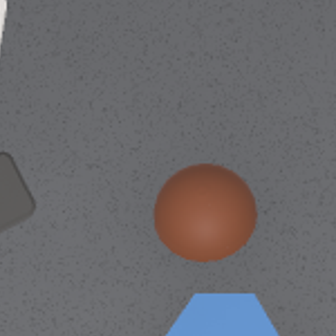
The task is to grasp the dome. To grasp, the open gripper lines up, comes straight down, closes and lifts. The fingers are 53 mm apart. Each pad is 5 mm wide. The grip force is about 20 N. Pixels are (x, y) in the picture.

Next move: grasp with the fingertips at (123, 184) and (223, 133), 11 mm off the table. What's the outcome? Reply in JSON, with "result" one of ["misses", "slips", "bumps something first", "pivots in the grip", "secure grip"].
{"result": "misses"}
